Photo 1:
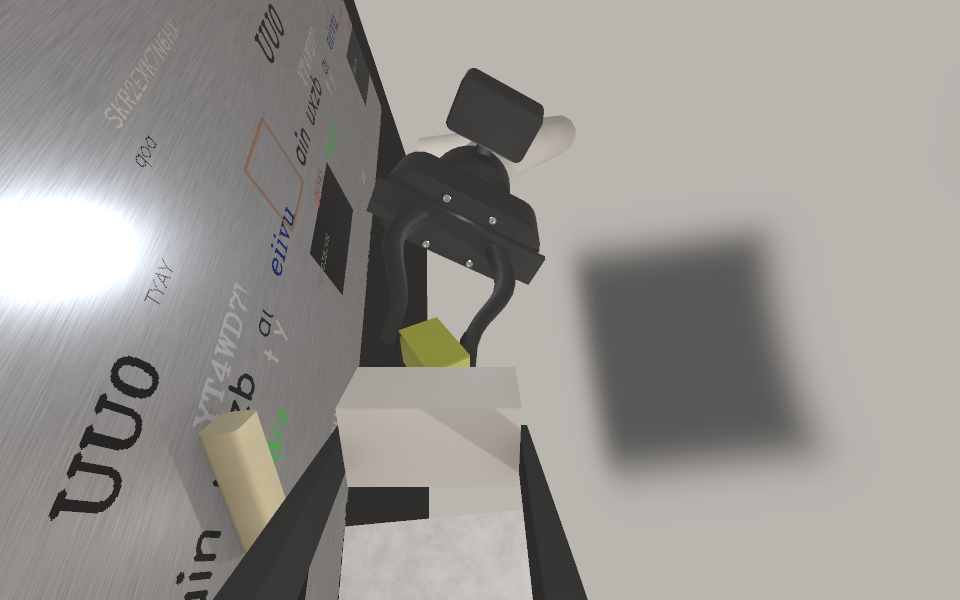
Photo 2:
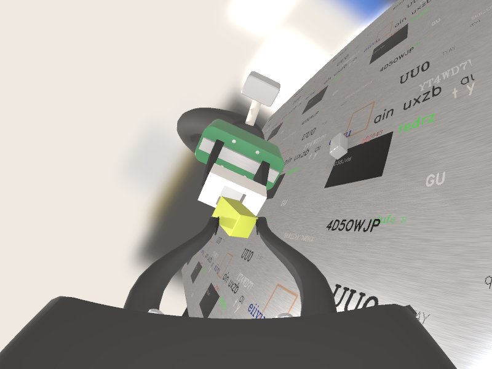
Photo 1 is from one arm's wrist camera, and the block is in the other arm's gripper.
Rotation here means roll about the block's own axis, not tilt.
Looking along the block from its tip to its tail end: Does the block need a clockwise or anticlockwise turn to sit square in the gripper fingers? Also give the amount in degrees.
clockwise, 31 deg
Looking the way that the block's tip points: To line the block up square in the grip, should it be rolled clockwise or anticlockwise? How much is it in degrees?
anticlockwise, 31 deg
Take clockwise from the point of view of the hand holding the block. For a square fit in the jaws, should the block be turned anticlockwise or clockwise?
anticlockwise
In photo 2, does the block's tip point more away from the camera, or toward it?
away
